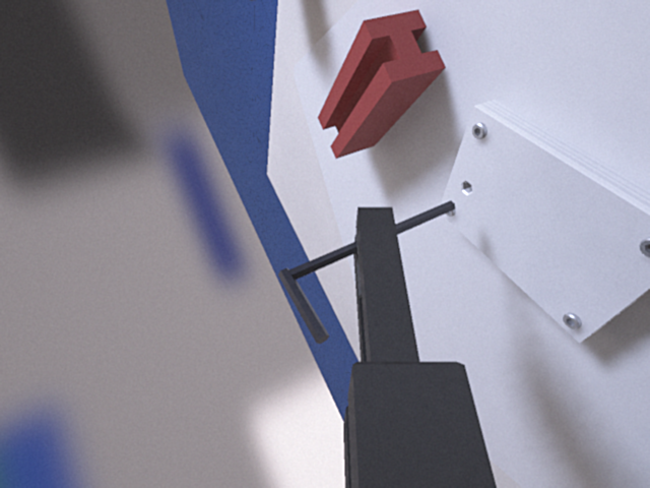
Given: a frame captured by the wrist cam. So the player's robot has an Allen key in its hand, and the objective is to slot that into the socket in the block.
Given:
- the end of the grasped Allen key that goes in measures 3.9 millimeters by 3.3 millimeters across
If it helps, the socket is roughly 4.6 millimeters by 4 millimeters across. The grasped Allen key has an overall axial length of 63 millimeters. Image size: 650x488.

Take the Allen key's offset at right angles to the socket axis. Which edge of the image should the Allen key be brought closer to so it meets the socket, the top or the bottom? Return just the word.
top
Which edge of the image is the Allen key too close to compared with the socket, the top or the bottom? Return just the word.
bottom
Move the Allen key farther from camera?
Yes
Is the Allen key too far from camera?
No
